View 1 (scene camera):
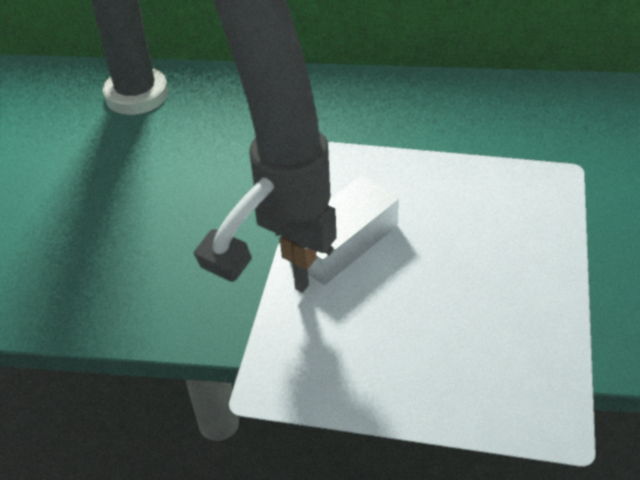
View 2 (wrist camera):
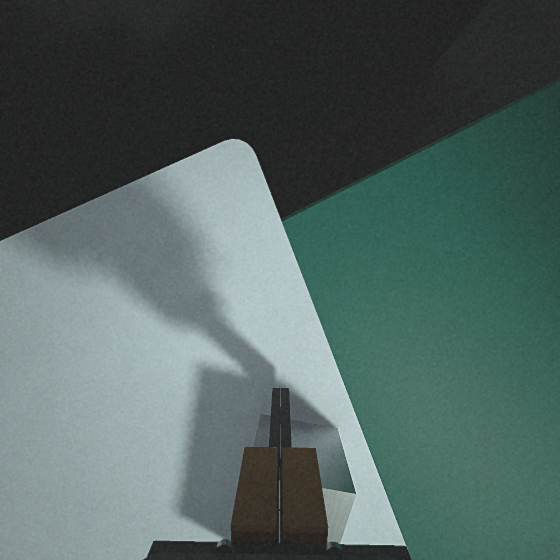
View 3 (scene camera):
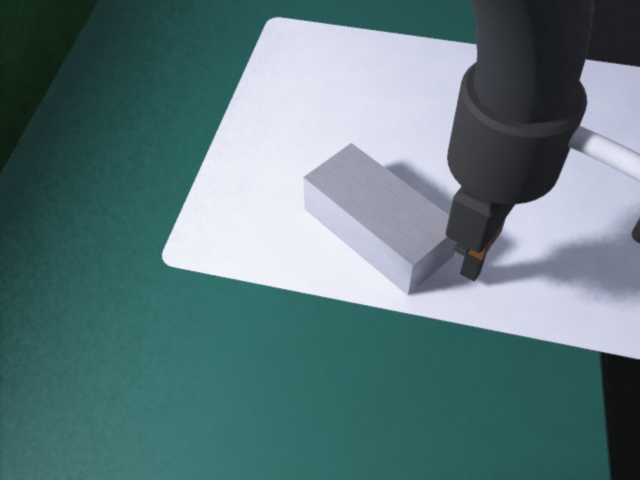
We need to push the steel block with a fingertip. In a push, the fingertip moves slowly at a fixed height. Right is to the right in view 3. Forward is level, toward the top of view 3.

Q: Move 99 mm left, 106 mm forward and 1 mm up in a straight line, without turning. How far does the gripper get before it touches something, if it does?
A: About 15 mm
